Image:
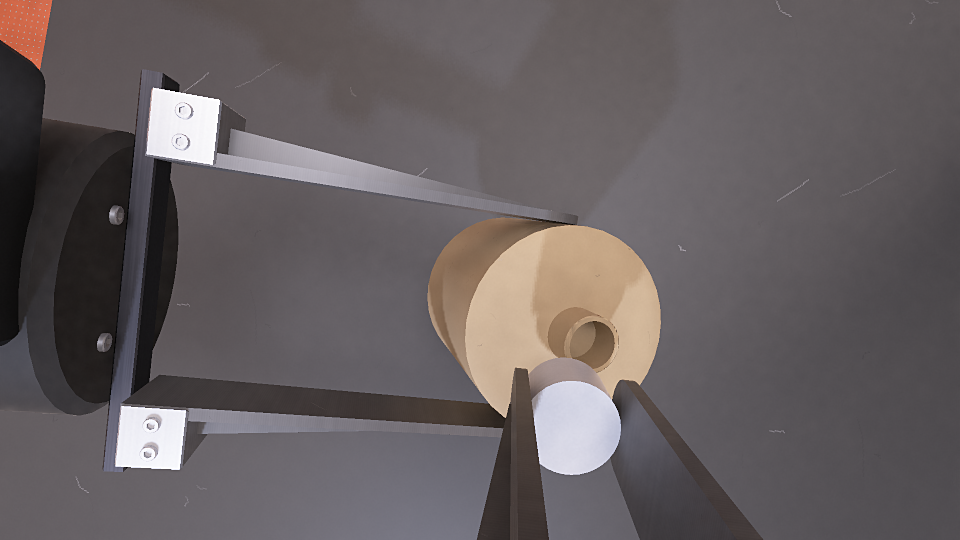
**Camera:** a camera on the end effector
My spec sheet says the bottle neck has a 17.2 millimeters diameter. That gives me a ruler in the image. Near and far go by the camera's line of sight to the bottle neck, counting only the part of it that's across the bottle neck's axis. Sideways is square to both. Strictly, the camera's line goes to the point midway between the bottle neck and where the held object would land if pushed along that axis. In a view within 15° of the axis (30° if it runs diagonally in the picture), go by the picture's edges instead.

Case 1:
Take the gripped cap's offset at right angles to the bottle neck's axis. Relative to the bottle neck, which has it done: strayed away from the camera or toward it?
toward

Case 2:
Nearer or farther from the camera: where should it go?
farther

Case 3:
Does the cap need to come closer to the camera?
No.

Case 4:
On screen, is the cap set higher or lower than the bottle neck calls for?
lower

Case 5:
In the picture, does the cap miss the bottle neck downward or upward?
It misses downward in the picture.

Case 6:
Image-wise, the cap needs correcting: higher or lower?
Higher

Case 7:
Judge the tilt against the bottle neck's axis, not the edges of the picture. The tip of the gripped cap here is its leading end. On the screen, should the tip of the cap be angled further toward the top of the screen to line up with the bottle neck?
No

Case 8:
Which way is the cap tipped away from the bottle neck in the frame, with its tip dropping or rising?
rising

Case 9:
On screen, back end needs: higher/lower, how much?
Higher, 10.1°

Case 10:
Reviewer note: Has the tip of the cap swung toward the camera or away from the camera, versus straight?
The tip has swung 15.4° away from the camera.

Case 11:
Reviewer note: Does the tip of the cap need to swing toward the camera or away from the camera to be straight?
The tip needs to swing 15.4° toward the camera.

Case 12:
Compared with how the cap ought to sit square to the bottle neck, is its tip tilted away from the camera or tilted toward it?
Away from the camera
